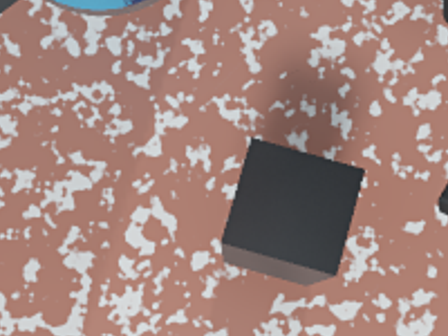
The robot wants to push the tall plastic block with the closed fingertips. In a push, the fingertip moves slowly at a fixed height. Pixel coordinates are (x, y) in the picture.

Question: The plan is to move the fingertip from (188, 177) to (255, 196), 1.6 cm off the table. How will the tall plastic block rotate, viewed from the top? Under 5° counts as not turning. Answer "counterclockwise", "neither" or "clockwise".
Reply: clockwise
